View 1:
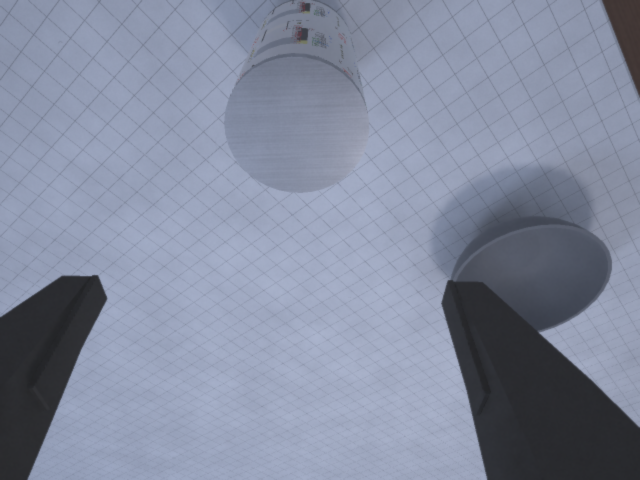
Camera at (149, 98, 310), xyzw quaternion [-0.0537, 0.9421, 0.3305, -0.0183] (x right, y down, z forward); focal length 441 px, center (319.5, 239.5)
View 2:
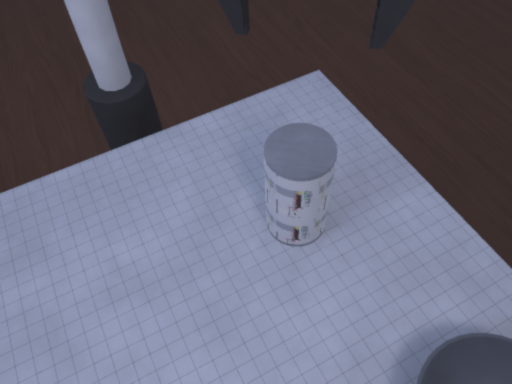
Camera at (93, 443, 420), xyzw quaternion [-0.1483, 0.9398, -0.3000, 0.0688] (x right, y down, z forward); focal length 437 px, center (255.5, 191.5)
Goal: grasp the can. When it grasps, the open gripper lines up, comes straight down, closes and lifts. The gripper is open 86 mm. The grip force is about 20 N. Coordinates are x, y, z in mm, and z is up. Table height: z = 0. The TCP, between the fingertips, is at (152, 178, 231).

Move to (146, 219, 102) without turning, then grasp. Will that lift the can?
No.
